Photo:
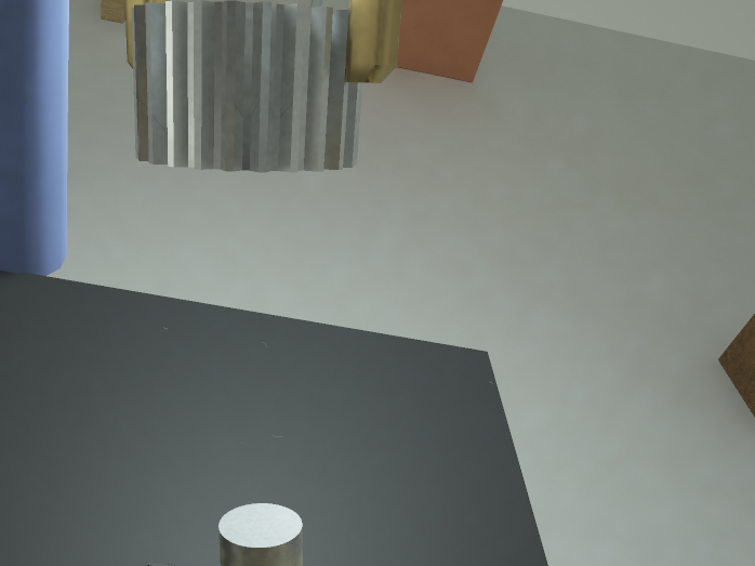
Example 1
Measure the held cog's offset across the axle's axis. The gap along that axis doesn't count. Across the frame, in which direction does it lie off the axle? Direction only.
left
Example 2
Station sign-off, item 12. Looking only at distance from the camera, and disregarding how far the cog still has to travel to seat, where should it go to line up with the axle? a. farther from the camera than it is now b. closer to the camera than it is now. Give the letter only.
b
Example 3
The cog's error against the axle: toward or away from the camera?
Away
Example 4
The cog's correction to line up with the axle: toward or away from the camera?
Toward
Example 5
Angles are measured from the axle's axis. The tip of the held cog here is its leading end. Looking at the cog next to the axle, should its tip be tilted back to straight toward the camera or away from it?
Its tip should be tilted back toward the camera.
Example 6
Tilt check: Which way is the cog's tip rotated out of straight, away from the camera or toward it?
The tip is rotated 2° away from the camera.
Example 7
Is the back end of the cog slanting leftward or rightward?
It slants rightward.
